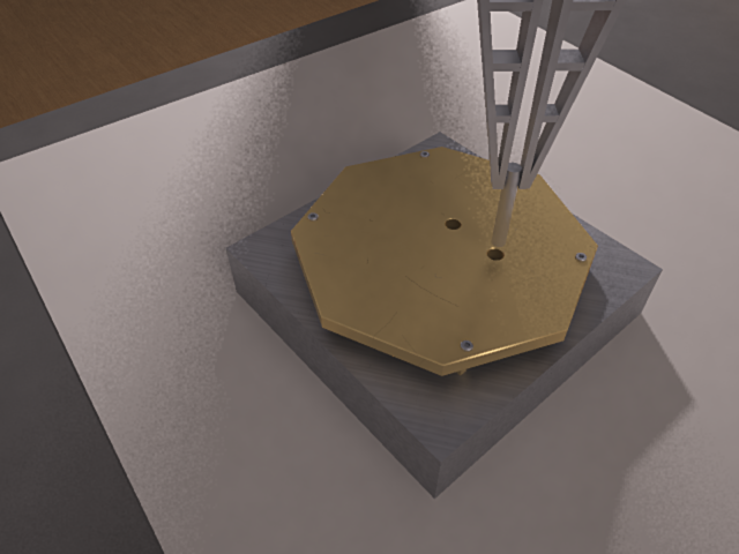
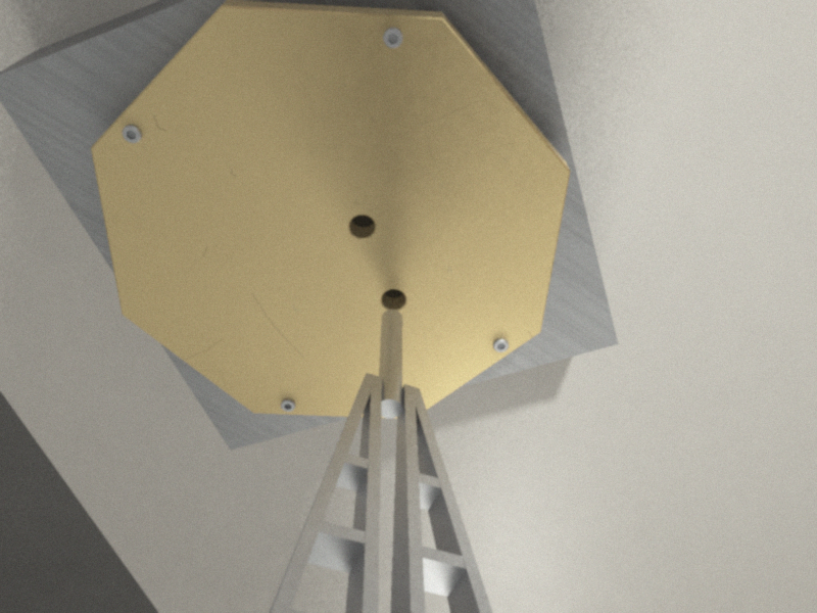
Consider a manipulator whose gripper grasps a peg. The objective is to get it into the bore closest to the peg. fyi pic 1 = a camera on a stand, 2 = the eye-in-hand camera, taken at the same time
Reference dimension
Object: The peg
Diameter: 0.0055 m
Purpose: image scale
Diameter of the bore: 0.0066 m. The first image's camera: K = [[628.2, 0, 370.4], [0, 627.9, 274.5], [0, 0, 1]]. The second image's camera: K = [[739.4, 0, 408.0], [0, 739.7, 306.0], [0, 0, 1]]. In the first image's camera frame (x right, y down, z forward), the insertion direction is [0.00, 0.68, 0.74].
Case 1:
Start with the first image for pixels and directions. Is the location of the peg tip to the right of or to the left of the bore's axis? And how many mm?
right, 0.2 mm
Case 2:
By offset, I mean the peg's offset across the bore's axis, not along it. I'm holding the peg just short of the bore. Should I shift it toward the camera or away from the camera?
I should shift it away from the camera.
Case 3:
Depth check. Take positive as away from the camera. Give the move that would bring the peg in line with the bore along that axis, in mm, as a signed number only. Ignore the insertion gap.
+0.8
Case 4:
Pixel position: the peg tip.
(498, 242)
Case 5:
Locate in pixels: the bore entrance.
(495, 253)
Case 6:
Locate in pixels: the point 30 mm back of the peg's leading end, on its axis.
(510, 181)
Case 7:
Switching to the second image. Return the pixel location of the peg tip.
(392, 318)
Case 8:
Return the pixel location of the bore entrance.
(393, 300)
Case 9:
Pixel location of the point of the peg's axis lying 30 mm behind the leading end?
(390, 391)
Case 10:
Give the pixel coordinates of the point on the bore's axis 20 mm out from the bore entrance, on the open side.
(392, 343)
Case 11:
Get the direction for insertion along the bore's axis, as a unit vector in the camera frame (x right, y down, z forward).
[0.00, -0.54, 0.84]
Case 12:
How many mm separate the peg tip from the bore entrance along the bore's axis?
7.5 mm
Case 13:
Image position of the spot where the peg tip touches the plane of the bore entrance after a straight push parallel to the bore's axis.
(392, 302)
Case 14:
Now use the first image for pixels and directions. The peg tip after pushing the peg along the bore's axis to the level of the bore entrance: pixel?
(495, 255)
